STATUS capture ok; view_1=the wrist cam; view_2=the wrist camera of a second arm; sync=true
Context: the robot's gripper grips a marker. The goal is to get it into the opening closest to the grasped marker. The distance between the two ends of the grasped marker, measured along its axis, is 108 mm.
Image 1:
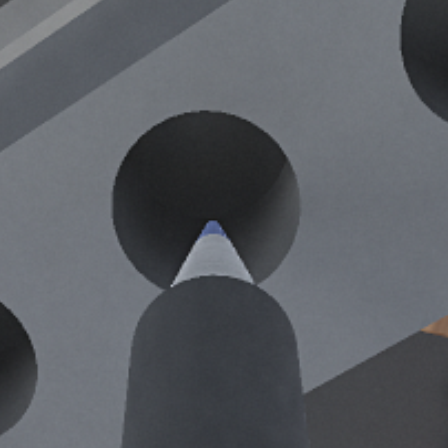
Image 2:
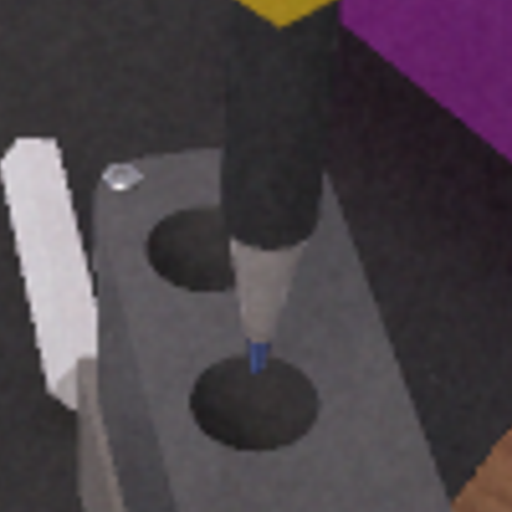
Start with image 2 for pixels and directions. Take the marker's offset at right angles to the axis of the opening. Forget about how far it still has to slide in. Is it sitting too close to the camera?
No
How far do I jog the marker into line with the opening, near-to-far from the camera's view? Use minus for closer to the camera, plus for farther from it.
-1 mm
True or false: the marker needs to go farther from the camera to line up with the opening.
False
